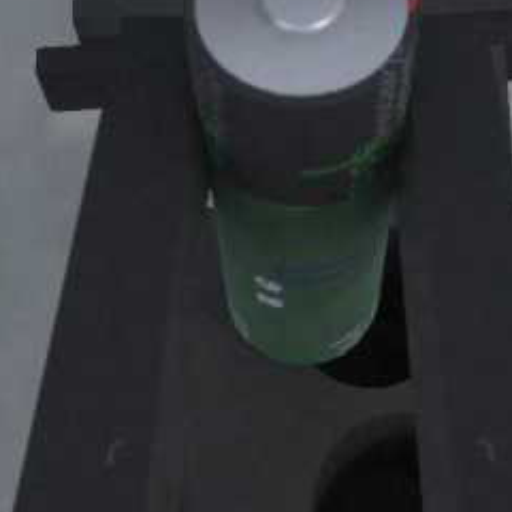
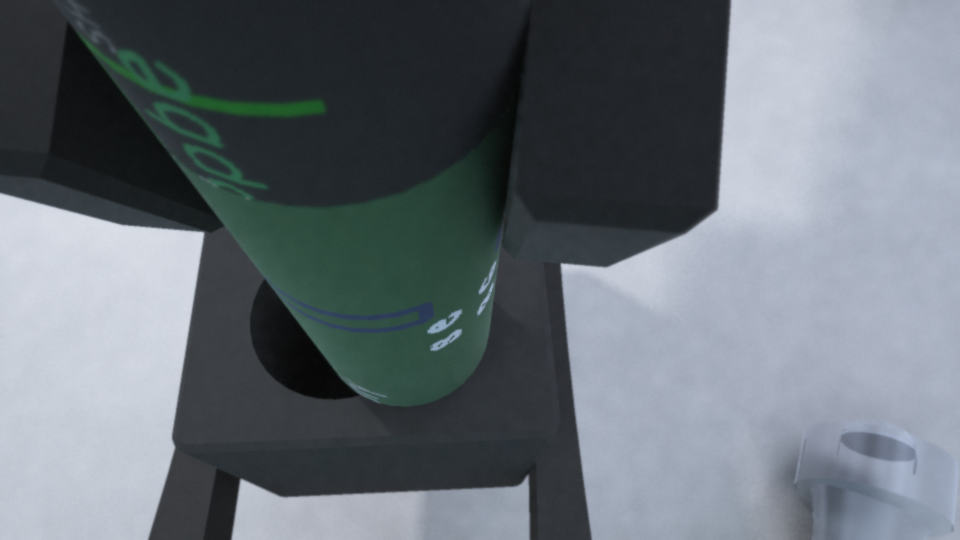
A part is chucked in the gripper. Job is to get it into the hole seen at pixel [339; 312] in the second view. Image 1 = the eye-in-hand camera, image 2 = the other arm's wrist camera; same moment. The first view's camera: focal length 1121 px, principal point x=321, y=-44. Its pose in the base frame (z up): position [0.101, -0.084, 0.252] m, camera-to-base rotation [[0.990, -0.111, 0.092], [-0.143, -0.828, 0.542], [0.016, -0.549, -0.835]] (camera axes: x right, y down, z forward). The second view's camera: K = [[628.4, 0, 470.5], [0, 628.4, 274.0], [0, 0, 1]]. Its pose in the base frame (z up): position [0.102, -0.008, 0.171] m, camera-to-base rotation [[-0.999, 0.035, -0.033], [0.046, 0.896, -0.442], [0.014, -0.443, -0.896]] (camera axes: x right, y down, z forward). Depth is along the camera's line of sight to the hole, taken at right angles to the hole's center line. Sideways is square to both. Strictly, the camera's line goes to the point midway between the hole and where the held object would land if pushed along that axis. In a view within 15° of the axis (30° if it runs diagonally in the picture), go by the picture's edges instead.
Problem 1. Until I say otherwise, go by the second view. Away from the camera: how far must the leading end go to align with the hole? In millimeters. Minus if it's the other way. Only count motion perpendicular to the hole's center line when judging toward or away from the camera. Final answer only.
5.3
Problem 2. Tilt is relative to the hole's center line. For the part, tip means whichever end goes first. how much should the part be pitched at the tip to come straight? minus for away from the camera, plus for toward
+3°
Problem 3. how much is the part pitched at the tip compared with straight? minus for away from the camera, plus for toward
-3°
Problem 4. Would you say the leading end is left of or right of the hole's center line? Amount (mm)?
right, 7.7 mm
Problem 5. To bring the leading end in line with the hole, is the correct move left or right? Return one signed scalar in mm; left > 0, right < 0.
7.7
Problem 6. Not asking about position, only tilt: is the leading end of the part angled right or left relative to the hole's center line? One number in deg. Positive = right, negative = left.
1
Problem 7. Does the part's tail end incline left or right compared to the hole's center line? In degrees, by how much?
left, 1°
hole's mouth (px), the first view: x=369, y=301
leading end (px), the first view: x=303, y=288
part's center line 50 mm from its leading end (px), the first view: x=302, y=112
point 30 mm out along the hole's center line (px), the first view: x=382, y=225
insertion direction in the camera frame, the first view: [-0.01, 0.56, 0.83]
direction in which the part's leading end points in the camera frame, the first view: [-0.01, 0.60, 0.80]
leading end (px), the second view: x=407, y=324
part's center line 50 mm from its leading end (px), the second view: x=332, y=37
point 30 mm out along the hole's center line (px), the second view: x=280, y=183
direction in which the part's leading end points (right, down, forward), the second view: [-0.01, 0.39, 0.92]
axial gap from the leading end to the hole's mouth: 1.5 mm
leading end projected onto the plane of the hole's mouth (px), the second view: x=408, y=328
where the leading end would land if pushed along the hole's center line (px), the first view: x=303, y=292
